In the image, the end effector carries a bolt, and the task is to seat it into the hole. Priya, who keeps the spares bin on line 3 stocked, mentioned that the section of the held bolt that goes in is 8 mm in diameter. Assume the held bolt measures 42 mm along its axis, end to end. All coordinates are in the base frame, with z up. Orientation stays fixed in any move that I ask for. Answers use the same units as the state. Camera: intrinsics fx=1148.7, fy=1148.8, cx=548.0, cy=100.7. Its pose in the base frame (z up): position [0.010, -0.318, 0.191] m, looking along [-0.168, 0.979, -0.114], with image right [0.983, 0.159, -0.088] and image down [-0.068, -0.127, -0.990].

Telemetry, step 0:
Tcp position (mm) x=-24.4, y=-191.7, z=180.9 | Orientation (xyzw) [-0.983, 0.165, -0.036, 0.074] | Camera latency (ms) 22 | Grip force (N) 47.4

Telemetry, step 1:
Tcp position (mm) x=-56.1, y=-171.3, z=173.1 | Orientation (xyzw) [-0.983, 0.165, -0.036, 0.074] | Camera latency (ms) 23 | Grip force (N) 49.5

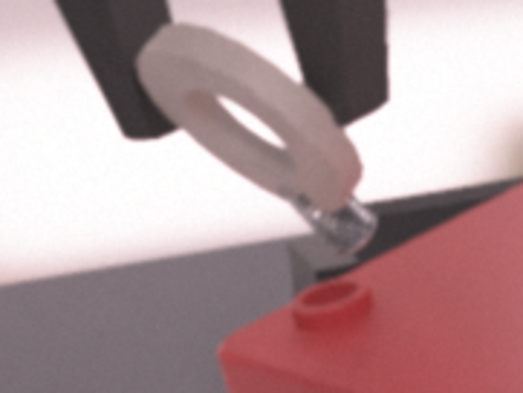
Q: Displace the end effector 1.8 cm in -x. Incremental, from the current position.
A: x=-18.0, y=0.0, z=0.0

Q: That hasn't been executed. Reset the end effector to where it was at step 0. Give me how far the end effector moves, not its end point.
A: x=31.7, y=-20.4, z=7.8

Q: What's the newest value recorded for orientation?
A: [-0.983, 0.165, -0.036, 0.074]
